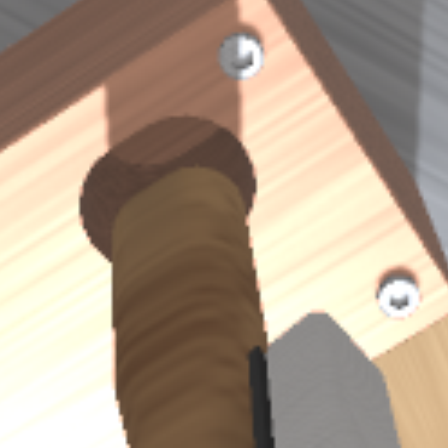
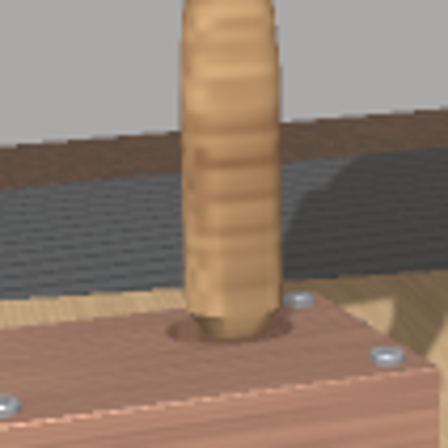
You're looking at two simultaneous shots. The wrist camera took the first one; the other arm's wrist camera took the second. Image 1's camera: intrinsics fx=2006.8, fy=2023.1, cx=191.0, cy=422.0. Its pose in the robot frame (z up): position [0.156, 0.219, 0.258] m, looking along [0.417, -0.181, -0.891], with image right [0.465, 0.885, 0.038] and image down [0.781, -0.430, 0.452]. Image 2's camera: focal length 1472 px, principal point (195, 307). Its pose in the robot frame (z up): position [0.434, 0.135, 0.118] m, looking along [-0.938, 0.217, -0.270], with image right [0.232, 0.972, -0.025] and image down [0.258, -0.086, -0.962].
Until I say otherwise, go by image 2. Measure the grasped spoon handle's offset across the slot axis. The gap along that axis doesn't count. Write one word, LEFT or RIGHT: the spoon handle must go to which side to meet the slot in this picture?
LEFT
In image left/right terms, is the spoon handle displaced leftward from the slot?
No
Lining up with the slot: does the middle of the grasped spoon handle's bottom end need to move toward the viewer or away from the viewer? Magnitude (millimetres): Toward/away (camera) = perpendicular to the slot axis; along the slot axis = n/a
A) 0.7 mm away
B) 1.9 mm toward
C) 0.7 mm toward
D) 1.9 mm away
D
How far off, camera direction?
1.9 mm too close to the camera.
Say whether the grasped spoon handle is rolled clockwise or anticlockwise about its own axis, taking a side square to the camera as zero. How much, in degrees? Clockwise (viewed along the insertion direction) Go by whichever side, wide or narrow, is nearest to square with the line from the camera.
Anticlockwise, 20 degrees
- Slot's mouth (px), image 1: (167, 196)
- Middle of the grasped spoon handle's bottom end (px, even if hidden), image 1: (177, 211)
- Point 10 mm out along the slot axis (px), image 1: (170, 231)
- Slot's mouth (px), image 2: (229, 328)
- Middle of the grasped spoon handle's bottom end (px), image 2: (234, 330)
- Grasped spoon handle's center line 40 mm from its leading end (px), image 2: (229, 63)
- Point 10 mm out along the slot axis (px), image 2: (228, 264)
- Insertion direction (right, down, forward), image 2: [0.02, 0.96, 0.27]
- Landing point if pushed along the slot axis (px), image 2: (234, 331)
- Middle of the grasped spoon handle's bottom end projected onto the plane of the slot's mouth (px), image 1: (177, 211)
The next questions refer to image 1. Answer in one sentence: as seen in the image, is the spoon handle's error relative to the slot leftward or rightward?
Its error is rightward.
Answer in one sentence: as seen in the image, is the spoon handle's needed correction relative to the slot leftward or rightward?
Its needed correction is leftward.
